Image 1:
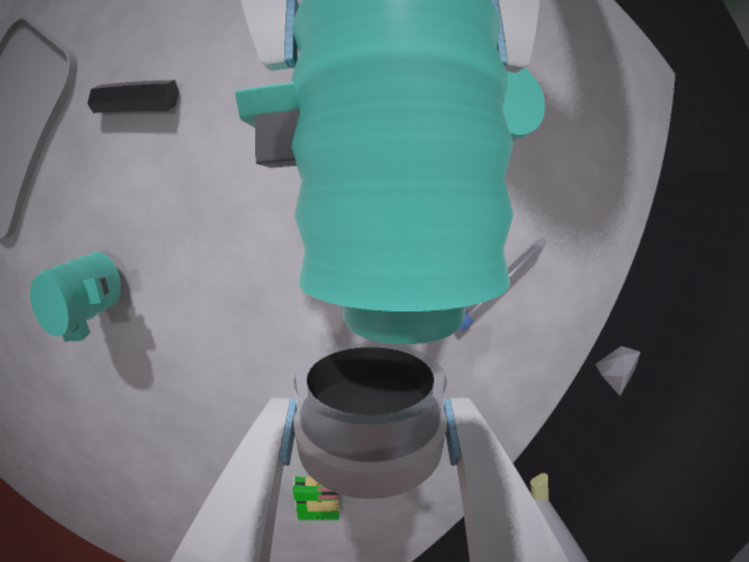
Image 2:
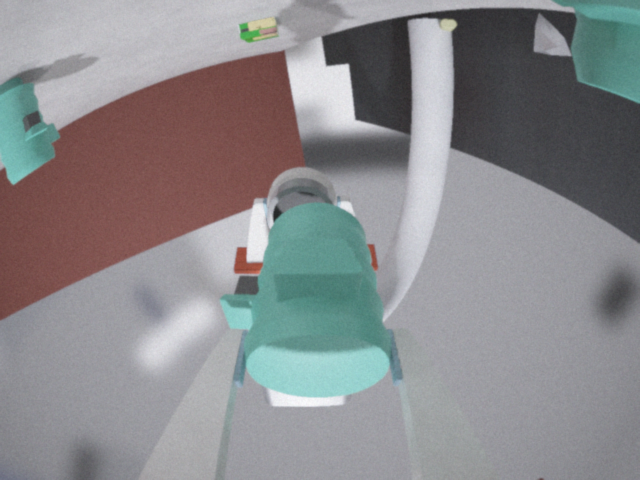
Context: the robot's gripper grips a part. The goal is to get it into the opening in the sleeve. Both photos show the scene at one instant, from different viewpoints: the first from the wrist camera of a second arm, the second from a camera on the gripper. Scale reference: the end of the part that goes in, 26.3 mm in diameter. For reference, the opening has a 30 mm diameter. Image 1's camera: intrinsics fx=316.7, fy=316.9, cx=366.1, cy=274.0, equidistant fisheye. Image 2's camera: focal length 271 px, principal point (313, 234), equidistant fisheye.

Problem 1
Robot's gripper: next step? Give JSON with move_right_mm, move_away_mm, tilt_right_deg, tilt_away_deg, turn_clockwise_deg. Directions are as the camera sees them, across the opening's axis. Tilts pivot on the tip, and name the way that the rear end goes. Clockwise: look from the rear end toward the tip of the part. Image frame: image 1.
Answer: {"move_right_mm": -7.3, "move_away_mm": -0.1, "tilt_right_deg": 1, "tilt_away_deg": 0, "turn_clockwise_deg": 0}
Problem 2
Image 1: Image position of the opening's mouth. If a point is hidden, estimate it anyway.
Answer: (370, 375)
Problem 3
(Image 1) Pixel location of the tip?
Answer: (403, 319)
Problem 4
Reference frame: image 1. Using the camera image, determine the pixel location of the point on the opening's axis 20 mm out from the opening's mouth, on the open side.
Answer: (370, 294)
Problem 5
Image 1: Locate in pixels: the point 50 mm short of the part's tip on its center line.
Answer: (399, 83)
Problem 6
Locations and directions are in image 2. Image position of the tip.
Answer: (316, 234)
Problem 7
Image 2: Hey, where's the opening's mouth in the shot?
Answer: (301, 218)
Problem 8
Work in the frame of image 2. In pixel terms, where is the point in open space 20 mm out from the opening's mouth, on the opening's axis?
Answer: (300, 240)
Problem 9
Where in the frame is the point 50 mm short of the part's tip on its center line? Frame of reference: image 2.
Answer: (317, 320)
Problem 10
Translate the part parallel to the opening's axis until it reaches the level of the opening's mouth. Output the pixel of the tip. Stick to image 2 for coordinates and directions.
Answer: (315, 218)
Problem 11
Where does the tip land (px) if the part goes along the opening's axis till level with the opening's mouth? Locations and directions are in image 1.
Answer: (401, 375)
